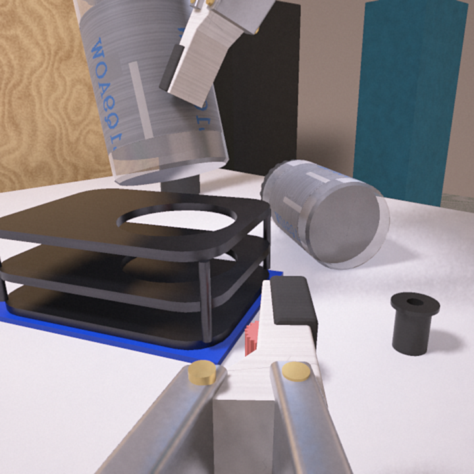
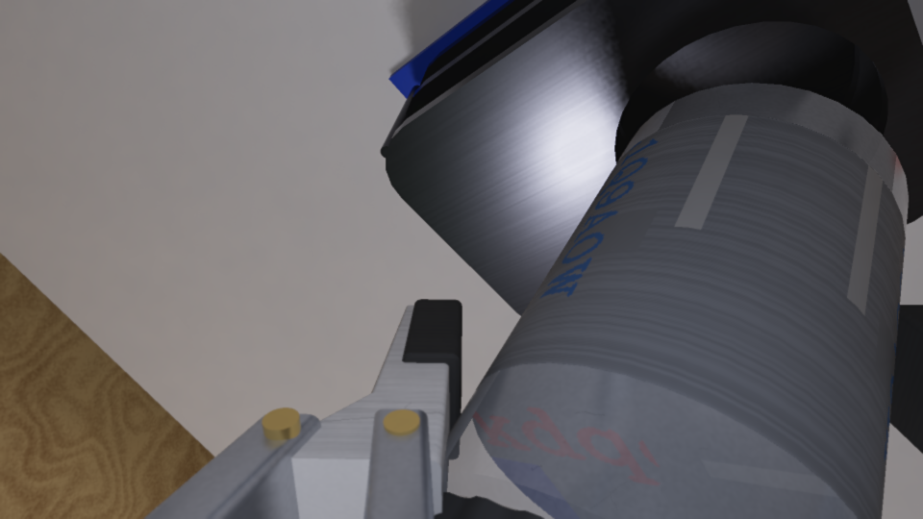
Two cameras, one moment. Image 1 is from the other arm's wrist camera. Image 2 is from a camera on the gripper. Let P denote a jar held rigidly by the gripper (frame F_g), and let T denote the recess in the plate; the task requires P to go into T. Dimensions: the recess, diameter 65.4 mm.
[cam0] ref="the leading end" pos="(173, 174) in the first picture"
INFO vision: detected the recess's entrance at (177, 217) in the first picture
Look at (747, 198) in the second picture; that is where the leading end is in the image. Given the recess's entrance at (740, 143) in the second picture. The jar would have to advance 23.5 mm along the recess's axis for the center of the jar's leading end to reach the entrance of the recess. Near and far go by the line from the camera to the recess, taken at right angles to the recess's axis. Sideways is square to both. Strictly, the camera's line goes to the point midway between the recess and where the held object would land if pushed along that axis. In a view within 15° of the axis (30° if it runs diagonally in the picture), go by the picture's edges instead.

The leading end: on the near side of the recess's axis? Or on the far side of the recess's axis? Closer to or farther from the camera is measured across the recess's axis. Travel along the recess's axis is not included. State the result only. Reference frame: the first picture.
Far side

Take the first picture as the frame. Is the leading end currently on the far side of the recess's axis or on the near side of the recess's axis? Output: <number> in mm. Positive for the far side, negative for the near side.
1.4

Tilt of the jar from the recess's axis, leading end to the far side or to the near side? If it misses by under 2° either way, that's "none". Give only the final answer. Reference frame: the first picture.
Near side

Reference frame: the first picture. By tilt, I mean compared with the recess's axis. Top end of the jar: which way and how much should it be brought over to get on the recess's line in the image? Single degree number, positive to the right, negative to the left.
8.8°

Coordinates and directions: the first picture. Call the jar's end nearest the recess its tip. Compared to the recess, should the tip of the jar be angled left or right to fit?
Left.

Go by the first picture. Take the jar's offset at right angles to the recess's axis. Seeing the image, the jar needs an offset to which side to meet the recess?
The right

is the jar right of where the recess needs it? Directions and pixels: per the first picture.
no

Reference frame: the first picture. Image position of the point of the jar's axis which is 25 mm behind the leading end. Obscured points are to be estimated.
(163, 128)

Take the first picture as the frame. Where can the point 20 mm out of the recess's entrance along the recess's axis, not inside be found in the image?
(175, 181)

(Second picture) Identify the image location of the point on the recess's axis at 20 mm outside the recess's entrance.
(752, 189)

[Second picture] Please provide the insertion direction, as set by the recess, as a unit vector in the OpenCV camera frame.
[0.20, -0.70, 0.69]

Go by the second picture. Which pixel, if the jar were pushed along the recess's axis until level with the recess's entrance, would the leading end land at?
(734, 143)

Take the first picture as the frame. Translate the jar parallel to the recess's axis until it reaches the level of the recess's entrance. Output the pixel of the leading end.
(175, 217)

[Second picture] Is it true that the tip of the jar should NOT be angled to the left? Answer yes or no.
no

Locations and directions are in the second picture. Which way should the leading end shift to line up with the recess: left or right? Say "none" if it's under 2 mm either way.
none

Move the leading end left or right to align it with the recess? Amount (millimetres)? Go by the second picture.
1.5 mm right
